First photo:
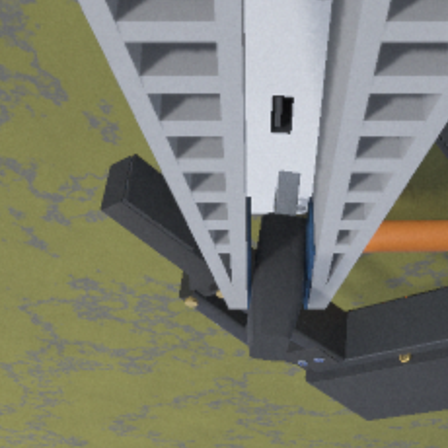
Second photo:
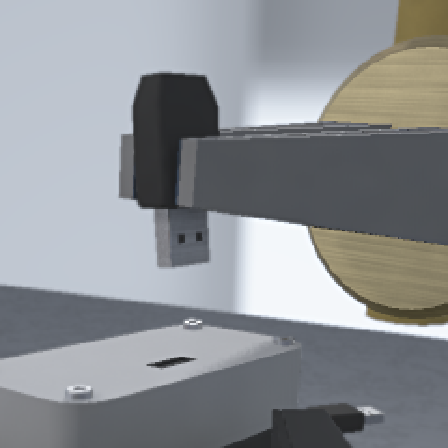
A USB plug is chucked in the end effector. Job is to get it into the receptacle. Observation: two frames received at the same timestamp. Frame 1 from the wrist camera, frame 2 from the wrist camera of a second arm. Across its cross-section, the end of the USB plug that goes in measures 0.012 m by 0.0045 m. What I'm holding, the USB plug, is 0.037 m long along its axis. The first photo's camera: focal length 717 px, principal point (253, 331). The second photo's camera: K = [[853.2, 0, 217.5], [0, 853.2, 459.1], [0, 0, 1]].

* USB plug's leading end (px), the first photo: (286, 187)
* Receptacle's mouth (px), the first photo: (281, 115)
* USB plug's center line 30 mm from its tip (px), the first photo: (272, 314)
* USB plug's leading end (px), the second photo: (184, 264)
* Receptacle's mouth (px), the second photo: (172, 362)
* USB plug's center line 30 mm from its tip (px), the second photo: (176, 114)
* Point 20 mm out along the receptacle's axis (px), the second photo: (173, 270)
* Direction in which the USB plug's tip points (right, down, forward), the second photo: [0.04, 0.95, 0.32]
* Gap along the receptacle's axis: 21 mm
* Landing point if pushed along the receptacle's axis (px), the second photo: (182, 362)
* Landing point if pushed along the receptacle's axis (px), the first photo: (289, 110)
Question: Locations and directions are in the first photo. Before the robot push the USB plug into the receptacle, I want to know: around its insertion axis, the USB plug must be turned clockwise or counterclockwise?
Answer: Counterclockwise
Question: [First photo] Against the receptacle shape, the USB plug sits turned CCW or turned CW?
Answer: CW
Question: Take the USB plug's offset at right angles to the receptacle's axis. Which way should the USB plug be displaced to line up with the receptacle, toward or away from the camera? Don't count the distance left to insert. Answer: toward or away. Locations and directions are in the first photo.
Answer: away
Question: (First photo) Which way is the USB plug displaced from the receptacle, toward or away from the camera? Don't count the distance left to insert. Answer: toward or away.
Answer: toward
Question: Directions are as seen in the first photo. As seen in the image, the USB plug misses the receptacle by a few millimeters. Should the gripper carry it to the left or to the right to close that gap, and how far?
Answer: To the left, 2 mm
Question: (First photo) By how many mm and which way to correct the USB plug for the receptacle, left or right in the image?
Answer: 2 mm left
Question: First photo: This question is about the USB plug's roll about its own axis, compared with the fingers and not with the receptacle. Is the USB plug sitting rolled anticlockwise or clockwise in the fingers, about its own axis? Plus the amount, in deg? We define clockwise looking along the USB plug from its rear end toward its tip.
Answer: Clockwise, 4.4°
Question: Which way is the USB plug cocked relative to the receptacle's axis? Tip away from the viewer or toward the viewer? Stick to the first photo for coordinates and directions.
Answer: Toward
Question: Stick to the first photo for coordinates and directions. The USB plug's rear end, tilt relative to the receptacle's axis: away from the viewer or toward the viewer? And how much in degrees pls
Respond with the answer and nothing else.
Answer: Away, 1.8°
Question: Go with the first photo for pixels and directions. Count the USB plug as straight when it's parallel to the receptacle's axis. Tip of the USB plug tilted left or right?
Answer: Right
